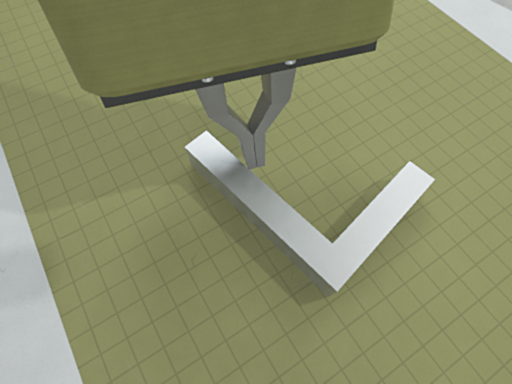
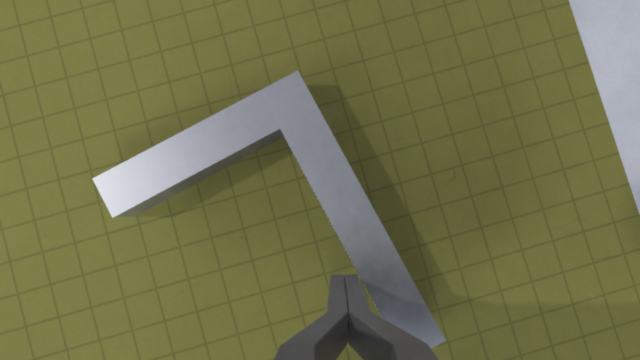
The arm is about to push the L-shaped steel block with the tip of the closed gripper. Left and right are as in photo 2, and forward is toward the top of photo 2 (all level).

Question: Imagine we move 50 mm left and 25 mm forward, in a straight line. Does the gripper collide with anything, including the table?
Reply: No

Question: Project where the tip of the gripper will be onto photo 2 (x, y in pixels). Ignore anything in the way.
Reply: [203, 219]

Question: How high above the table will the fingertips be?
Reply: 14 mm

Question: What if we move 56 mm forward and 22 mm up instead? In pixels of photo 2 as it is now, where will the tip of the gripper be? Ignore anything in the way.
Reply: [348, 121]
